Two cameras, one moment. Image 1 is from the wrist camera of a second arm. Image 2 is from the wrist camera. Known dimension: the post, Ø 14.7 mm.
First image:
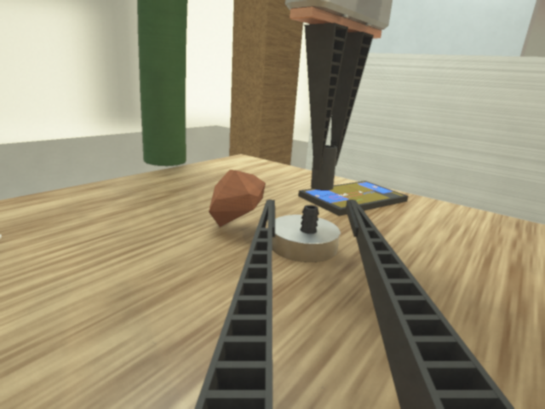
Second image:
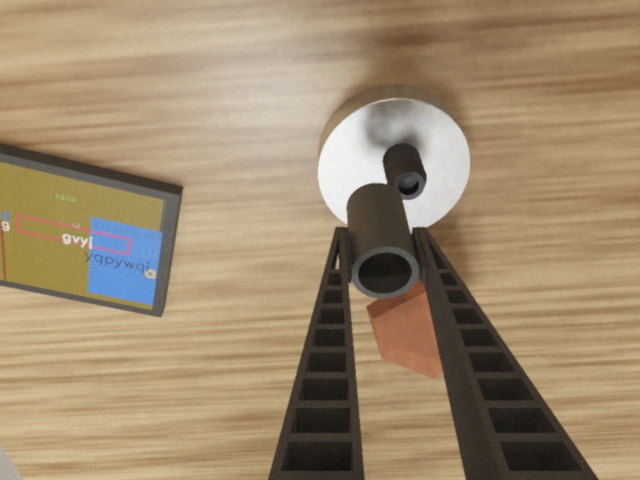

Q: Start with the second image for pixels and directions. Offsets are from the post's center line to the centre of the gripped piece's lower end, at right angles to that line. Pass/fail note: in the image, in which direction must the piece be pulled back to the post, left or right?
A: Right

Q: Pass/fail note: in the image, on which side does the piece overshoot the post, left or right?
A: Left

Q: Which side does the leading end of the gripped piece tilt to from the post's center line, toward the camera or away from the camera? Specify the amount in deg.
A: Toward, 2 degrees
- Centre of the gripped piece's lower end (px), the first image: (321,187)
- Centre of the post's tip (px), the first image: (311,207)
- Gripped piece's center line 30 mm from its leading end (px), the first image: (324,151)
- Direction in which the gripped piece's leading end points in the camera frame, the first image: [-0.04, 0.95, 0.32]
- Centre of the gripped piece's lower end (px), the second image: (374,206)
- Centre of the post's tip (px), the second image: (408,186)
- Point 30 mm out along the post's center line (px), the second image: (422,232)
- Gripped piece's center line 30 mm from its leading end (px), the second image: (383,263)
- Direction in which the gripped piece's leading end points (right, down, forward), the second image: [0.00, -0.60, 0.80]
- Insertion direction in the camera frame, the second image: [0.00, -0.56, 0.83]
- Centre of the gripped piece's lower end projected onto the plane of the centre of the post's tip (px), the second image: (371,186)
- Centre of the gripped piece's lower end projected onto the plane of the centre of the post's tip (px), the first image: (319,203)

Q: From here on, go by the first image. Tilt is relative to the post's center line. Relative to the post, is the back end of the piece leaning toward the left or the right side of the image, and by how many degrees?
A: Toward the left side, 2 degrees

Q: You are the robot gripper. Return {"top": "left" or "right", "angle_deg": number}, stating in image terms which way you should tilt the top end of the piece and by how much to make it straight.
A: {"top": "right", "angle_deg": 2}

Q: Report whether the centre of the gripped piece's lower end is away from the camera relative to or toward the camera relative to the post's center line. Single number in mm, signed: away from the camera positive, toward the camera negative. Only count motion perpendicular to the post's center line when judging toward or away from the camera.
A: +11.3
